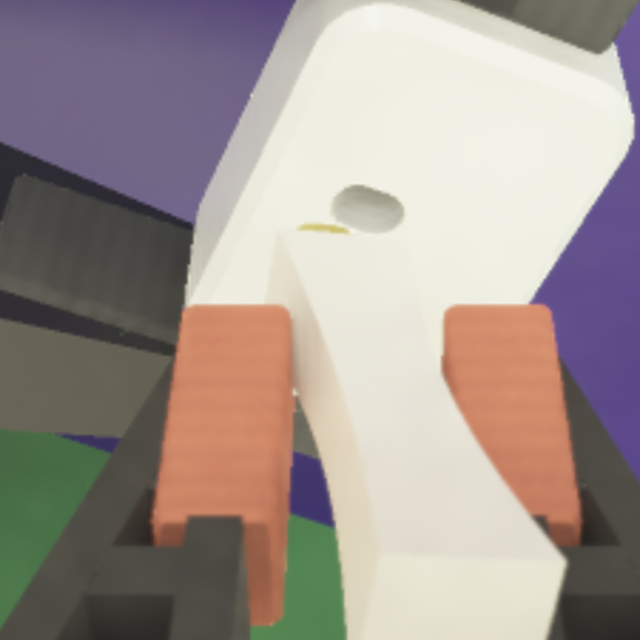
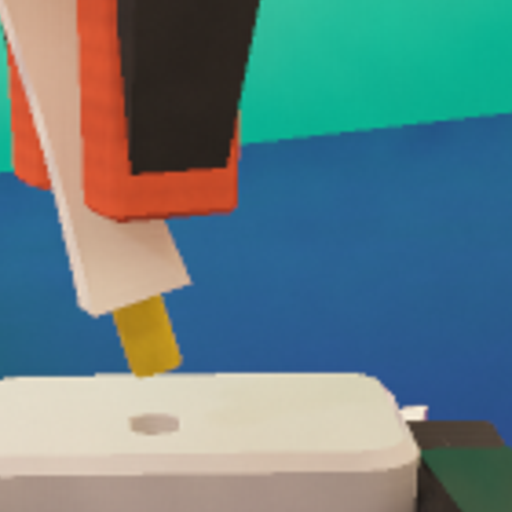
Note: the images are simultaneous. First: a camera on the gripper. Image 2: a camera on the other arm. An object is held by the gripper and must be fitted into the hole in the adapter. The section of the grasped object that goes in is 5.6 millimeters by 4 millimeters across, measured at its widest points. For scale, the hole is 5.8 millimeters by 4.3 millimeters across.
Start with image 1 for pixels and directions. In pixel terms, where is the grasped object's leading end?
[320, 247]
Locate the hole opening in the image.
[367, 211]
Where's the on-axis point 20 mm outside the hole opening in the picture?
[368, 392]
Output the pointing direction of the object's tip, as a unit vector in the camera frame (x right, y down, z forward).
[-0.18, -0.35, 0.92]
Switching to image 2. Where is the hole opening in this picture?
[154, 423]
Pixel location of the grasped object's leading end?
[157, 368]
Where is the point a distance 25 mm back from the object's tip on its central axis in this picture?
[57, 57]
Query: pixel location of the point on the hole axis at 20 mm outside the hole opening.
[149, 183]
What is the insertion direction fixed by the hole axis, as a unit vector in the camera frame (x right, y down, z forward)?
[0.02, 0.91, 0.42]
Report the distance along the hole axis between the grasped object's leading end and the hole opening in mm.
6 mm
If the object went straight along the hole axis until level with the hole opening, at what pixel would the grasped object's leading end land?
[158, 437]
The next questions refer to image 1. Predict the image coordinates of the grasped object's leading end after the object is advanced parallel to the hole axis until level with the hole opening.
[321, 199]
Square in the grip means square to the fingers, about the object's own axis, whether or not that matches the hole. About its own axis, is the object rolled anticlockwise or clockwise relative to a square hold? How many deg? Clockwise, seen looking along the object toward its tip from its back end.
clockwise, 11°
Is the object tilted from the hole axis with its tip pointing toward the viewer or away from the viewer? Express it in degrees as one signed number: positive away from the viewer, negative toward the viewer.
+14
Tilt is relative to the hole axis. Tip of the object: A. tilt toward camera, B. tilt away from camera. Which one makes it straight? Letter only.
A
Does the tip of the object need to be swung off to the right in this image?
Yes.
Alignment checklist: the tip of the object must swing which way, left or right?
right
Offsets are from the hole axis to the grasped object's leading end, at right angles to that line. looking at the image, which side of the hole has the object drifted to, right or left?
left
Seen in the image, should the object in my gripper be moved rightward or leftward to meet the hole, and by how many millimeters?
Rightward, 4 mm
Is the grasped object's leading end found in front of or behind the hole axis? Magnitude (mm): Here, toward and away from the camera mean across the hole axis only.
in front, 1 mm
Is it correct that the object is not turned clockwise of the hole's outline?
Yes
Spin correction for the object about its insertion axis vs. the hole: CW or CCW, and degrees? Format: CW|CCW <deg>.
CW 12
